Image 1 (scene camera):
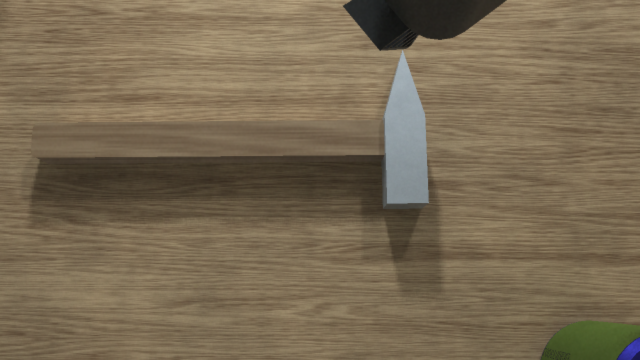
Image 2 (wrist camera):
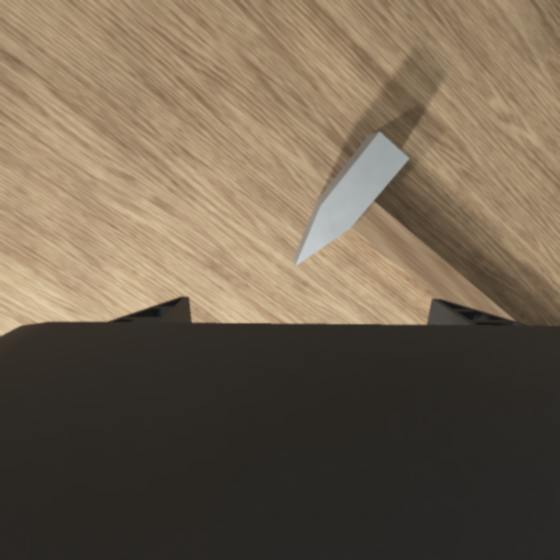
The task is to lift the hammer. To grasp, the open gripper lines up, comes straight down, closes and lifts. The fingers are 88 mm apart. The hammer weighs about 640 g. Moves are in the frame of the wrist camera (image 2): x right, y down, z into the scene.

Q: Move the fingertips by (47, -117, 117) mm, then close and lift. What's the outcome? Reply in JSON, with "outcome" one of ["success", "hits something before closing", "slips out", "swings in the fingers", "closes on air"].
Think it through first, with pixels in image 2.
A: Open fingertips: (297, 138) and (416, 139)
Their height above the table: 10 mm
Way in: clear.
The fingers overlap it by 19 mm from their tips.
They meet a corner or a slope.
That's too steep for friction to hold.
Answer: {"outcome": "slips out"}
